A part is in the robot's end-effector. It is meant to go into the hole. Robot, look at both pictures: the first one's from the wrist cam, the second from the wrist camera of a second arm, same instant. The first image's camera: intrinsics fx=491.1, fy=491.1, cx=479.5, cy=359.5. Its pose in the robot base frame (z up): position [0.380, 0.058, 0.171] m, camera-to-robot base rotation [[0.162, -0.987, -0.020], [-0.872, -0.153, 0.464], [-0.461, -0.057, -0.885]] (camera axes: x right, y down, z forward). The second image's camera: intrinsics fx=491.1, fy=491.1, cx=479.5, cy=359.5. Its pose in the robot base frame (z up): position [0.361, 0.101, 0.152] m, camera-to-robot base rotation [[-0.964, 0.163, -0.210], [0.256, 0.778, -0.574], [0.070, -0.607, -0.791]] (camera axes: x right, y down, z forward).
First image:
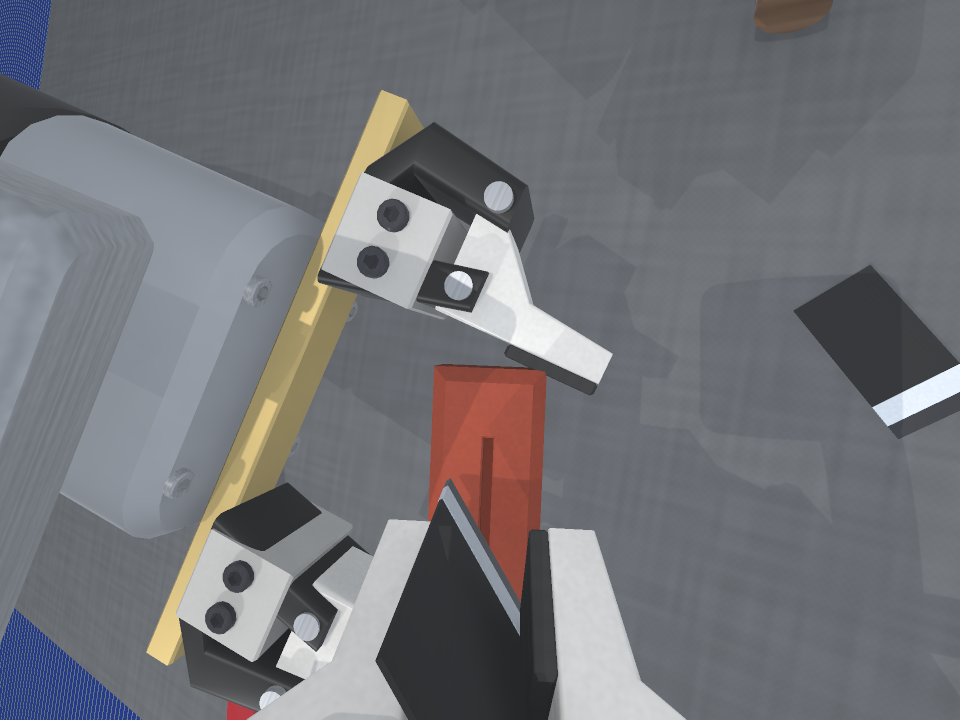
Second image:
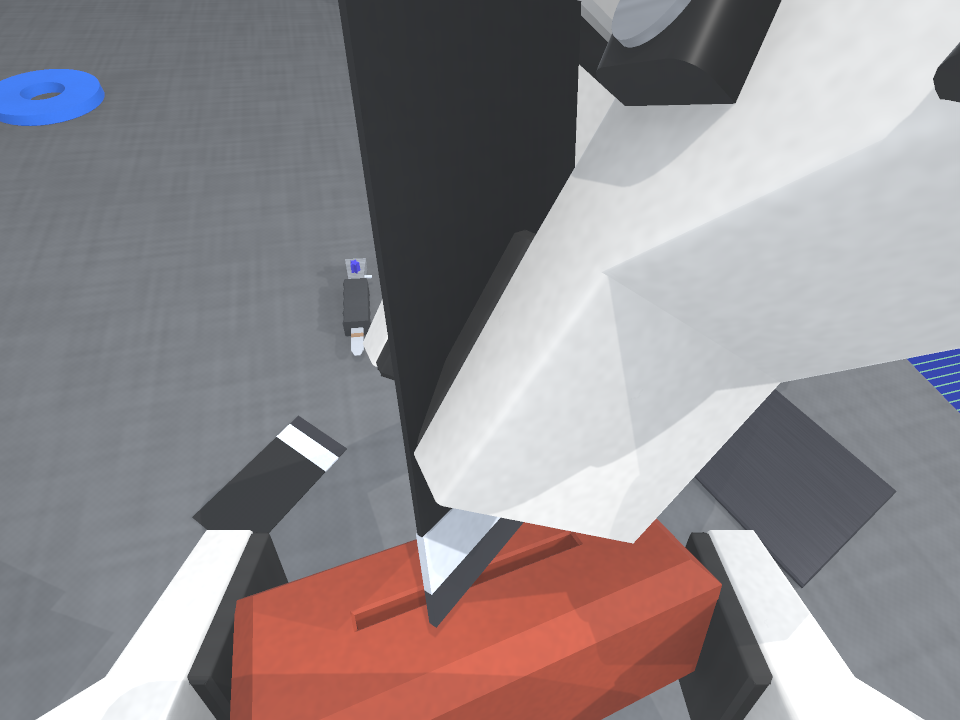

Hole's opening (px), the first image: (485, 510)
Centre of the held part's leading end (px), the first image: (484, 543)
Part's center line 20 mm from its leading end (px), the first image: (479, 614)
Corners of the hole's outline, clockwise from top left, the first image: (483, 437), (493, 438), (487, 583), (477, 582)
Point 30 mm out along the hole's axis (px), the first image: (477, 612)
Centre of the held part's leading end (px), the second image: (507, 536)
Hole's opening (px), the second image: (473, 575)
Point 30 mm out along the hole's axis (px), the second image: (449, 278)
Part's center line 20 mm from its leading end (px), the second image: (501, 350)
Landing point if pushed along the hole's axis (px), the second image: (508, 561)
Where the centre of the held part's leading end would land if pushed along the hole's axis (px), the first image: (485, 534)
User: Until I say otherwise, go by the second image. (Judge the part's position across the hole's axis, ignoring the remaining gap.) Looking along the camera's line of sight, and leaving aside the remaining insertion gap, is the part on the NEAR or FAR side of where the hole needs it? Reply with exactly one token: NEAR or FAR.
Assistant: FAR
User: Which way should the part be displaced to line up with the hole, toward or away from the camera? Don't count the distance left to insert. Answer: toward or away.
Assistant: toward
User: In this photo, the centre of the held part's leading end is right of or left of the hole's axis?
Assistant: Right
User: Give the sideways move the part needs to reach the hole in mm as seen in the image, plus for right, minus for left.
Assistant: -3 mm
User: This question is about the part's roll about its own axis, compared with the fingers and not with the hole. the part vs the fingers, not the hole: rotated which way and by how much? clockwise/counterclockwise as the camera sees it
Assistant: counterclockwise, 31.9°
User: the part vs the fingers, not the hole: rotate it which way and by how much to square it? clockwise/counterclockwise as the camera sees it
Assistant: clockwise, 31.9°
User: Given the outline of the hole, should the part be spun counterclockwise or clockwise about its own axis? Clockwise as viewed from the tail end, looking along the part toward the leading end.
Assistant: Clockwise
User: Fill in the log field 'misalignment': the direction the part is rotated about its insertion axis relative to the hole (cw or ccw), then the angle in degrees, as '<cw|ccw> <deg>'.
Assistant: ccw 31.9
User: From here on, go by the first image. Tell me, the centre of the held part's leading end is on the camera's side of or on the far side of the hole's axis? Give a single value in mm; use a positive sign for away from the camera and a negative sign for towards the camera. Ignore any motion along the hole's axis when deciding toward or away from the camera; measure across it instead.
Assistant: 4
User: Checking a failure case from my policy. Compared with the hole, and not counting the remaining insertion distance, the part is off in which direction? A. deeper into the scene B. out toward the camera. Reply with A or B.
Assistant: A
